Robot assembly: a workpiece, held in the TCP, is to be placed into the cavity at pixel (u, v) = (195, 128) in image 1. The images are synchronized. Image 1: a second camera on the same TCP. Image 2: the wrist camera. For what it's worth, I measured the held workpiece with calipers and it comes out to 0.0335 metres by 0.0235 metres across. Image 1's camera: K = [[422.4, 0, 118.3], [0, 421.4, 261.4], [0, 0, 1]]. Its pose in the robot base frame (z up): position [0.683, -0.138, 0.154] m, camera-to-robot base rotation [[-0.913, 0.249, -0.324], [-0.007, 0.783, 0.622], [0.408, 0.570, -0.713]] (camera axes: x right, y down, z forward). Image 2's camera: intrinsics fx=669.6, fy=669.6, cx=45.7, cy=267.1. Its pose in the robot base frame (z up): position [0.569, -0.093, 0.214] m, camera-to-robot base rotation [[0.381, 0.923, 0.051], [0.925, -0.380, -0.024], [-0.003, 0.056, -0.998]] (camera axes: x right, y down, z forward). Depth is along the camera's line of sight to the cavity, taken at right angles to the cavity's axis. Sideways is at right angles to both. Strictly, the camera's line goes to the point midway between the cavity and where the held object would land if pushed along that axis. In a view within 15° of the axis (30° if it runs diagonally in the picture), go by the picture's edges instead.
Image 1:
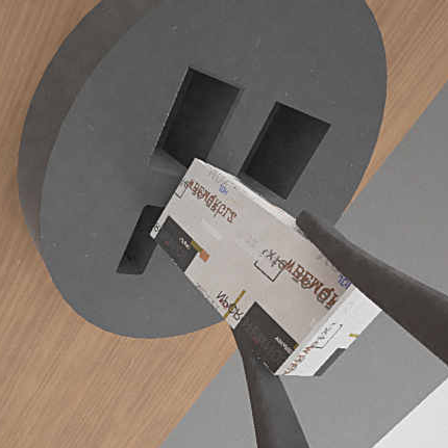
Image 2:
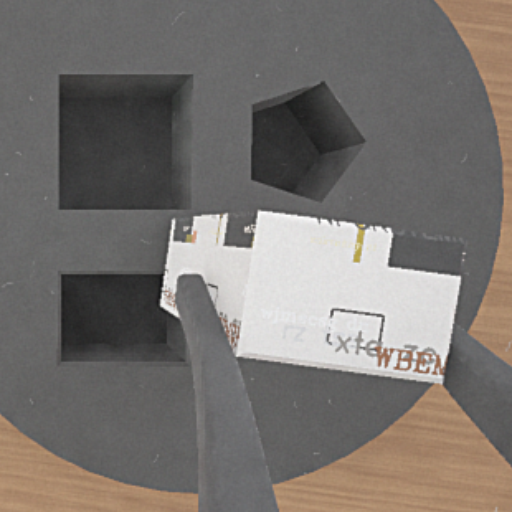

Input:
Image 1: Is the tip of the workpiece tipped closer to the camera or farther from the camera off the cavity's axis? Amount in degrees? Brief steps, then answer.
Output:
If it were straight, the workpiece would be seen about 45° from end-on
It's seen about 45° from end-on
Its rear end leans 45 - 45 = 0°
=> 0°
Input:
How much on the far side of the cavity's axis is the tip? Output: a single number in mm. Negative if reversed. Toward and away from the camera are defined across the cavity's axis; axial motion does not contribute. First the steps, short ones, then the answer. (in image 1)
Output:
Tip at (191, 204), cavity at (195, 128)
Gap along the axis ≈ 1.2 mm
Pushed straight in, it lands at (189, 202)
Its miss has a component of 41.3 px farther from the camera
Scale that way ≈ 1.97 px/mm
Offset = 41.3 / 1.97 = 21.0 mm
=> +21.0
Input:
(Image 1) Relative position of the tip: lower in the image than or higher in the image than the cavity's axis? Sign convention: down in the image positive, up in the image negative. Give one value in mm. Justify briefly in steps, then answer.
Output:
Tip at (191, 204), cavity at (195, 128)
Gap along the axis ≈ 1.2 mm
Pushed straight in, it lands at (189, 202)
Its miss has a component of 62.2 px down in the image
Scale that way ≈ 2.76 px/mm
Offset = 62.2 / 2.76 = 22.5 mm
=> +22.5
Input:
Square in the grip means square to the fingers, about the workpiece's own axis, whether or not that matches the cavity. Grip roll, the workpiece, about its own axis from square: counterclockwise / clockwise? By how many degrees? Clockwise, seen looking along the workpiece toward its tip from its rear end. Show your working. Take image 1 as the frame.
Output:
Across its tip, its midline runs from (171, 237) to (213, 169)
Square in the fingers, that would run from (175, 237) to (209, 167)
So it's rolled about 8° clockwise
=> Clockwise, 8°
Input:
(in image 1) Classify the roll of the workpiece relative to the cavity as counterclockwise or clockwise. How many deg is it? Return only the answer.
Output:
Clockwise, 8°
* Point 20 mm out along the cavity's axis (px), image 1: (229, 149)
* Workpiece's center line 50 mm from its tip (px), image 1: (276, 279)
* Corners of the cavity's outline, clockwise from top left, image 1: (190, 67), (242, 89), (199, 178), (149, 166)
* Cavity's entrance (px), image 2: (124, 318)
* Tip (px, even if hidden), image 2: (227, 270)
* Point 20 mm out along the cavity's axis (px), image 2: (133, 329)
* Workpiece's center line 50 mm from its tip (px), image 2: (296, 285)
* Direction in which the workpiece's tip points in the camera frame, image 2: [0.00, -0.06, 1.00]
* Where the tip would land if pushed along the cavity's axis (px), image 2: (226, 269)
